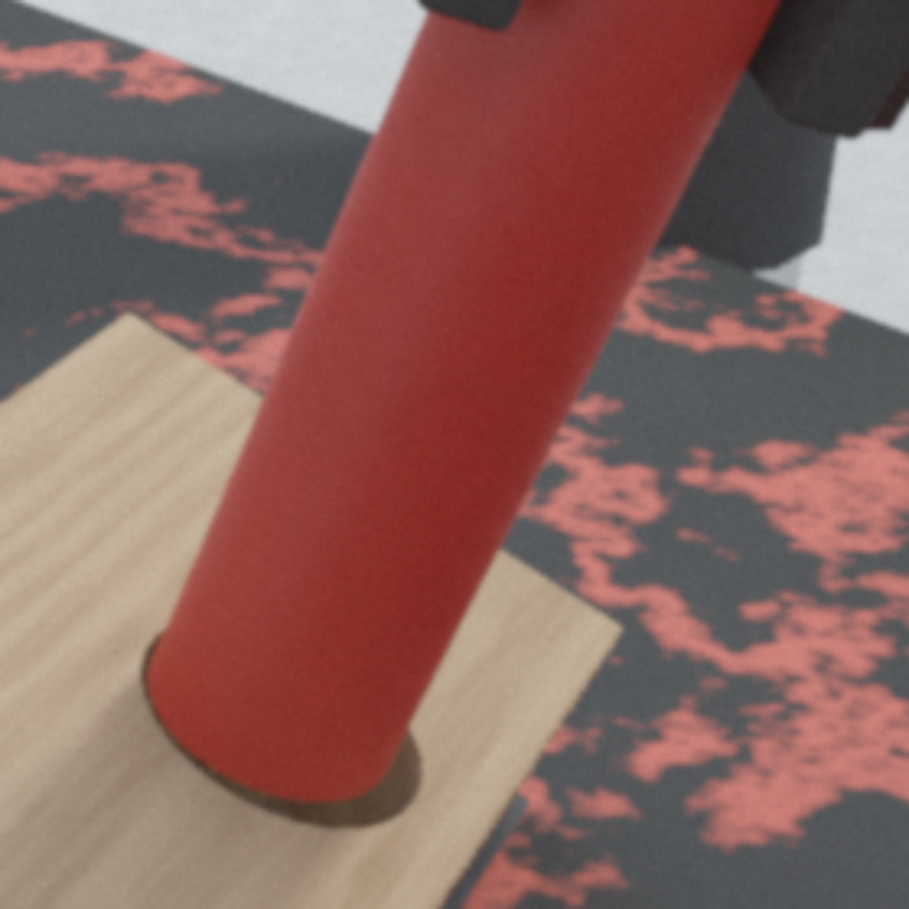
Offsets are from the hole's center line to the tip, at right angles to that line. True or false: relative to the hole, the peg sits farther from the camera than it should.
False

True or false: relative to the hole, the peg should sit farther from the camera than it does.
True

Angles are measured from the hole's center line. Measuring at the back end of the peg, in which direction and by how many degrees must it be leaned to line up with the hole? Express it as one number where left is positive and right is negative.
-3°

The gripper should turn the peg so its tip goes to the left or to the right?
So the tip goes to the left.

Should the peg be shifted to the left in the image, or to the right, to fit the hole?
It should be shifted to the right.
